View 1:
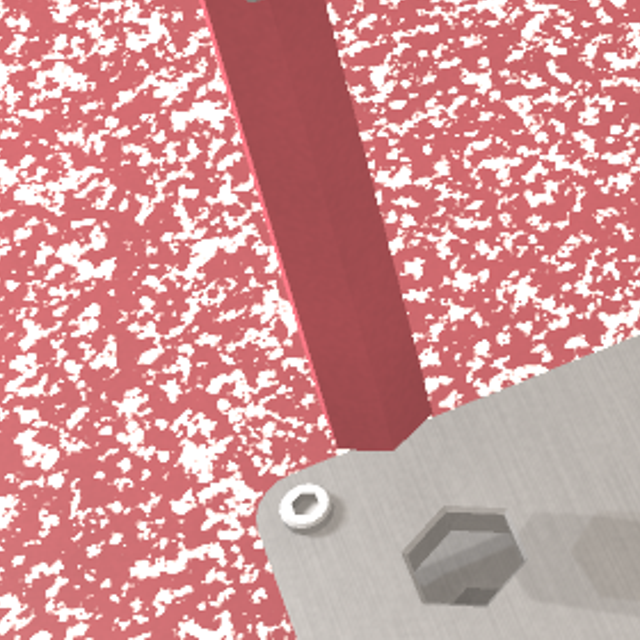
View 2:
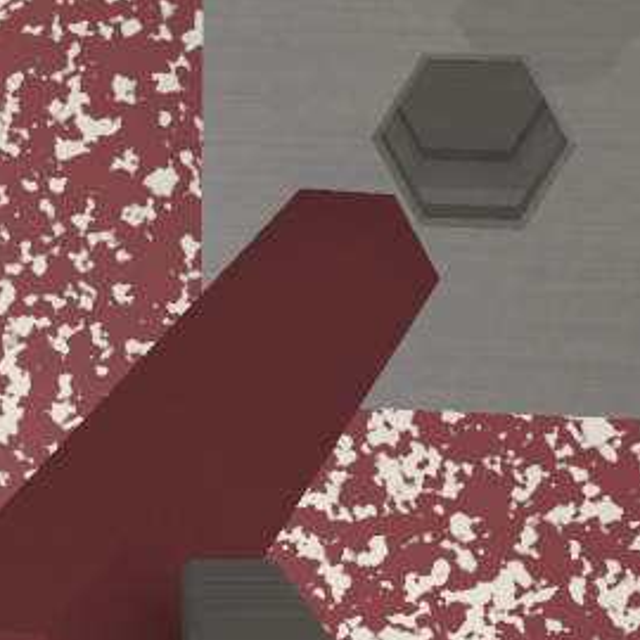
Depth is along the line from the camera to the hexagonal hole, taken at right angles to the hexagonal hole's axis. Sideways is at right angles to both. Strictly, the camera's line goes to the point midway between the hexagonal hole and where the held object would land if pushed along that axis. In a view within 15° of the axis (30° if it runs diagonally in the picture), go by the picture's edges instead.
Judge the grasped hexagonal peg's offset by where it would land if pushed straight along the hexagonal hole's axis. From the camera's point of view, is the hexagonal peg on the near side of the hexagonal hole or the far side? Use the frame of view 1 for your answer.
The far side.
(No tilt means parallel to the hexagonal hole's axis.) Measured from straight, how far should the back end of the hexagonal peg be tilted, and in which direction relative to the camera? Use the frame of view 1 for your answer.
9°, toward the camera
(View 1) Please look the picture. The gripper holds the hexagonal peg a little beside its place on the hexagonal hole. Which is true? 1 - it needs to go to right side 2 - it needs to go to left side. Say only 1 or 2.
1
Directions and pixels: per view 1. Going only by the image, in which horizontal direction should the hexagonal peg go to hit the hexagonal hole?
Rightward
